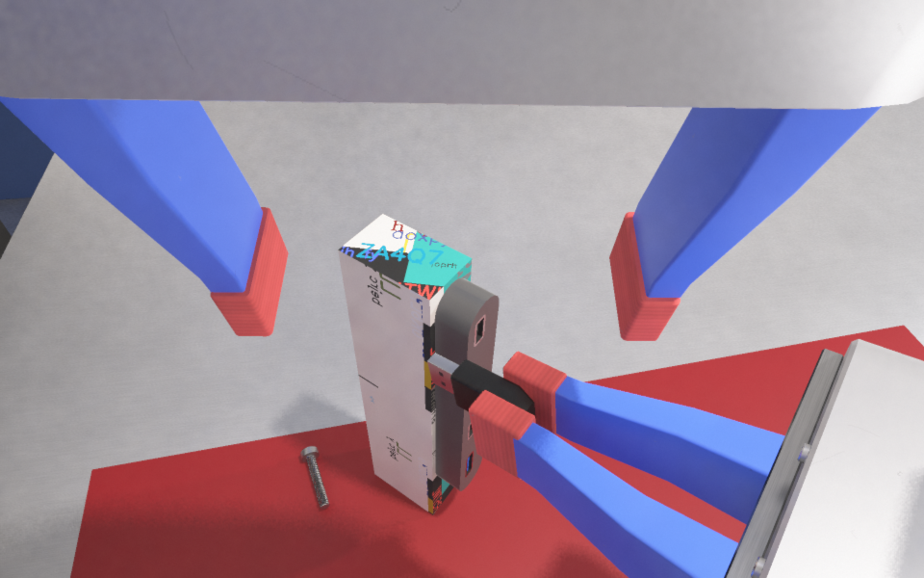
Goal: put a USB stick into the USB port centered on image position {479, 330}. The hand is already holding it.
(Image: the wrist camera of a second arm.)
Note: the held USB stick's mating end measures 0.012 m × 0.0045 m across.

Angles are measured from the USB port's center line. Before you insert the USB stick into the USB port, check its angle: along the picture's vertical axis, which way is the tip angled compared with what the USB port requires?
Down

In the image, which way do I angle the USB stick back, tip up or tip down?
Tip up

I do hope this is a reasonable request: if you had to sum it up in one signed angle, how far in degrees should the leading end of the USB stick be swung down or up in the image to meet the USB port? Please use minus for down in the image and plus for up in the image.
+3.0°

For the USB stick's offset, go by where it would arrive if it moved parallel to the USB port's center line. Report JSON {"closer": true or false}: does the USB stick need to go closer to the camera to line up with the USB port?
{"closer": false}

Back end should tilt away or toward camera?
away

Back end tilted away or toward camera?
toward

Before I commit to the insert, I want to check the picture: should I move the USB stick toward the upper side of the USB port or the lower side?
Move it toward the upper side in the picture.

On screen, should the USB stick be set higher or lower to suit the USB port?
higher
